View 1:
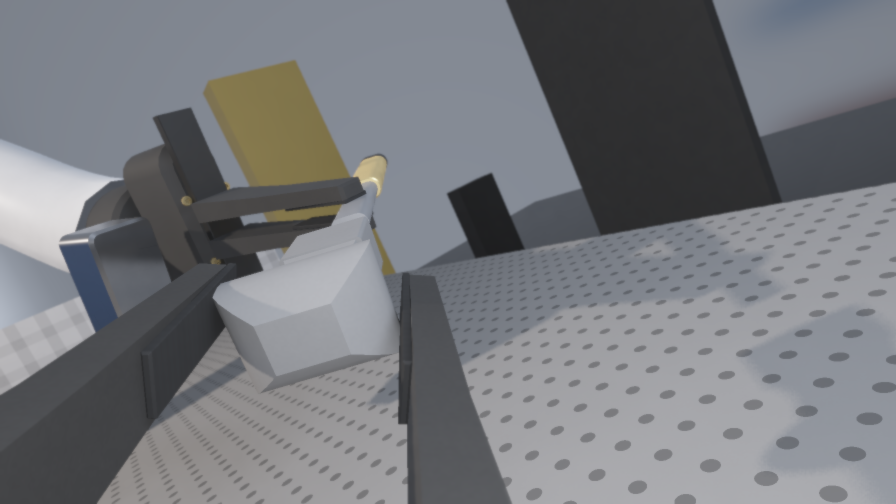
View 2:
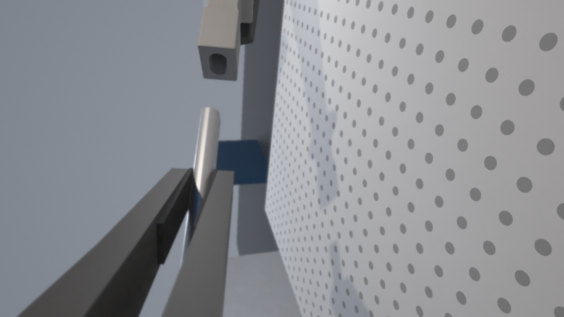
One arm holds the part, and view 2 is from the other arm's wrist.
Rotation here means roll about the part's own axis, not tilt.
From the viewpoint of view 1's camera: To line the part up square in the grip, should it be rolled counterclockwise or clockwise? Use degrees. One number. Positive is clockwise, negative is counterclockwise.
21

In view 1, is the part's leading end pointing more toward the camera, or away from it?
Away

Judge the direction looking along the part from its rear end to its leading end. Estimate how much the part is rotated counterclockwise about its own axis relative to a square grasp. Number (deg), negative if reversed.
21

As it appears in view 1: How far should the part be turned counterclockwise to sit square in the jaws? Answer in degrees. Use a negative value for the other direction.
-21
